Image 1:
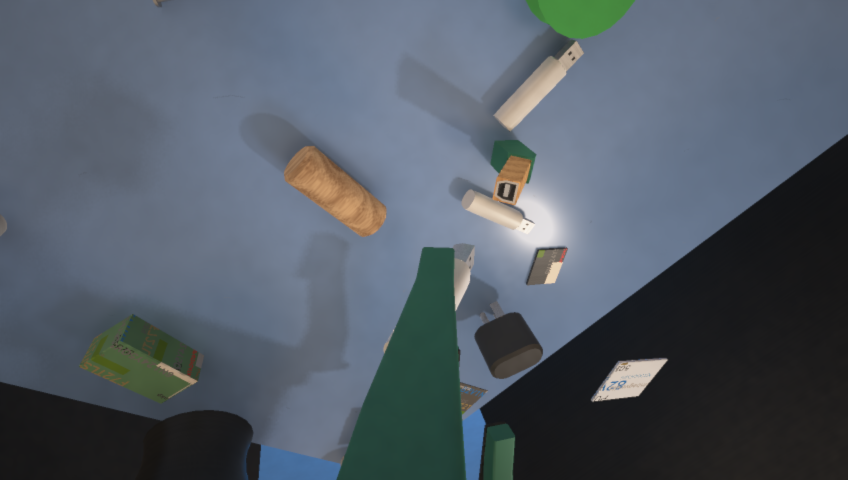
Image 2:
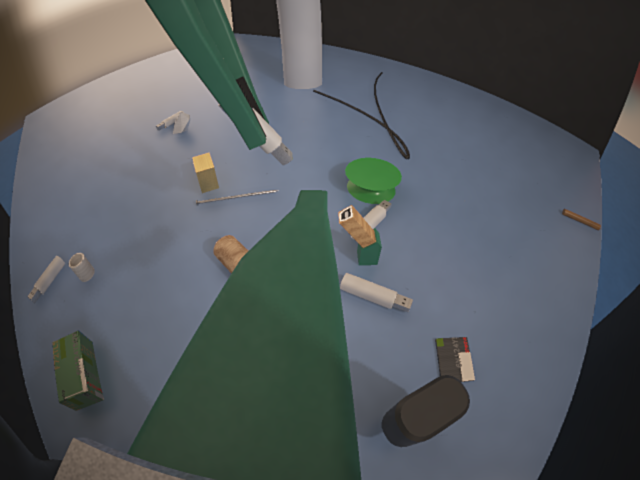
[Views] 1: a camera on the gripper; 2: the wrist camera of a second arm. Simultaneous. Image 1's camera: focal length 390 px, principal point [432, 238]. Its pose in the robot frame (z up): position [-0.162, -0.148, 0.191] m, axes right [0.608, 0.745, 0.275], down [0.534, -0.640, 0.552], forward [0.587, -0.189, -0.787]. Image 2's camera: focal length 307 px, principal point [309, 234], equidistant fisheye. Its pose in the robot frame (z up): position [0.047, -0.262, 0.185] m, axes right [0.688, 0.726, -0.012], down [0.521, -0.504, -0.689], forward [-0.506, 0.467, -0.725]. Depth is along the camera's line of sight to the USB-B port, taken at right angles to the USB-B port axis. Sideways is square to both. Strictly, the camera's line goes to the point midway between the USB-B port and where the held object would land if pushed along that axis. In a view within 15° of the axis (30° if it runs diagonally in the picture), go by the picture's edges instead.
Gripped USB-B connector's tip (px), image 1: [464, 252]
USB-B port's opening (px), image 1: [506, 191]
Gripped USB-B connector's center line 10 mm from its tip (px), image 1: [455, 268]
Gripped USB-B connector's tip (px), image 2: [288, 160]
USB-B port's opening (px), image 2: [345, 214]
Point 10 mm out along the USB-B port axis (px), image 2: [337, 205]
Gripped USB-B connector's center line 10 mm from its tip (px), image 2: [276, 148]
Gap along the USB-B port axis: 56 mm
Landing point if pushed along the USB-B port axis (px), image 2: [342, 216]
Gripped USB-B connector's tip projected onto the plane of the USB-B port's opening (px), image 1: [500, 190]

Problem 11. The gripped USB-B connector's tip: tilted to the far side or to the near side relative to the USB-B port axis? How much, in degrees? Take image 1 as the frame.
0°

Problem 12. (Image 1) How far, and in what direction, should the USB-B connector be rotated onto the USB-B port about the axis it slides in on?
6 degrees clockwise

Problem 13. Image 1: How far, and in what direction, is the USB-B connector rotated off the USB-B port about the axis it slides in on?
6 degrees counterclockwise
